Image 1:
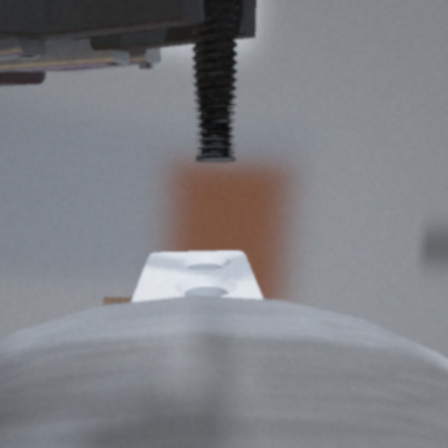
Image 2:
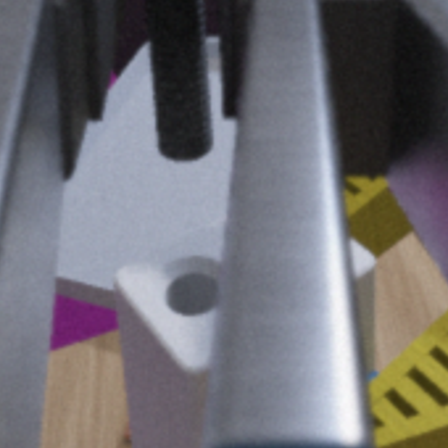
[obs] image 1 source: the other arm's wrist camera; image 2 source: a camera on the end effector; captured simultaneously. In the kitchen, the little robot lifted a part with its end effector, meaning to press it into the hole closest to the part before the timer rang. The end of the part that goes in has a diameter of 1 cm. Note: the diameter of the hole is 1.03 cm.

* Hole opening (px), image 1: (204, 261)
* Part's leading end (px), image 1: (215, 161)
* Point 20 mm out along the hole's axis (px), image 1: (202, 183)
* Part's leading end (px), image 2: (185, 146)
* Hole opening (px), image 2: (192, 284)
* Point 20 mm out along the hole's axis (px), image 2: (184, 187)
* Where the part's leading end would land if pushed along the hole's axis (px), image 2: (195, 267)
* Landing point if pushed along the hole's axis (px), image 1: (216, 264)
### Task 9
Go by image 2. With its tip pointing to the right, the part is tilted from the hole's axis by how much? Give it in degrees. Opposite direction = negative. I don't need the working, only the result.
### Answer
0.0
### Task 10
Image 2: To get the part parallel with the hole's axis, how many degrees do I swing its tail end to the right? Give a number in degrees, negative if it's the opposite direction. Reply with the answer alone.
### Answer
0.0
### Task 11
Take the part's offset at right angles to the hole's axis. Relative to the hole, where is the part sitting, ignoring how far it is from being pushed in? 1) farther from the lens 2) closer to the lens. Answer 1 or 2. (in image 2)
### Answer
1
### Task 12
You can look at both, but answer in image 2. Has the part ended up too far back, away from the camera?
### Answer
Yes
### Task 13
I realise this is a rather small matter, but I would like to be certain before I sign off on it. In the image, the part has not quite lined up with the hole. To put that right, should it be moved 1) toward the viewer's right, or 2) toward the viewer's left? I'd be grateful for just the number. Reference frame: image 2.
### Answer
2
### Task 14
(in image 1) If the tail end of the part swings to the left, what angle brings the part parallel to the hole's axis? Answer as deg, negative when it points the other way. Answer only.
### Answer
0.0
